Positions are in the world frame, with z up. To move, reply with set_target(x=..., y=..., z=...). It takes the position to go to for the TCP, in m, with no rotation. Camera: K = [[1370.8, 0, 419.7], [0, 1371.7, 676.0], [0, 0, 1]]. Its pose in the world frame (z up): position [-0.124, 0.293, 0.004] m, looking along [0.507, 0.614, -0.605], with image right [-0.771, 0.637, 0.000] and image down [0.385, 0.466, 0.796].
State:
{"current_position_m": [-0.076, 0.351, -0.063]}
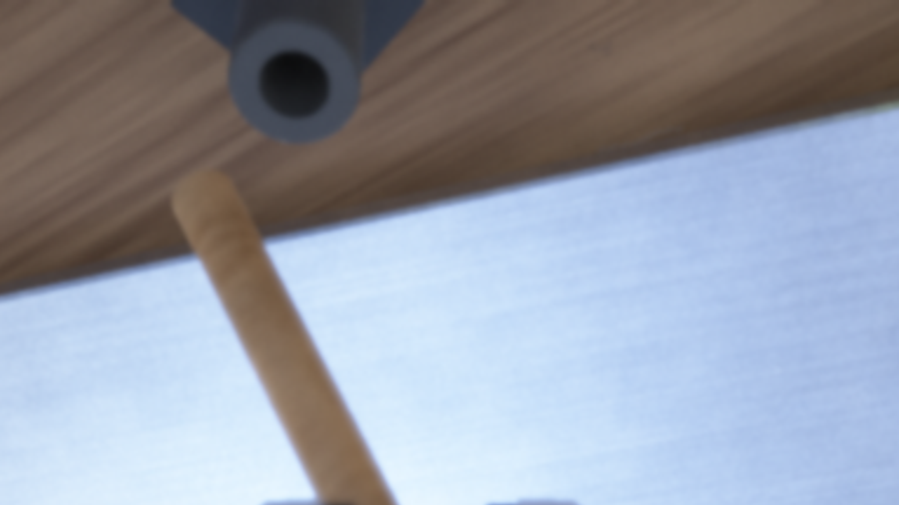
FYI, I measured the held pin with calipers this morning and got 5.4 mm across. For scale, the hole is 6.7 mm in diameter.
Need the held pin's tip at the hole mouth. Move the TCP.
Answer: set_target(x=-0.081, y=0.355, z=-0.081)
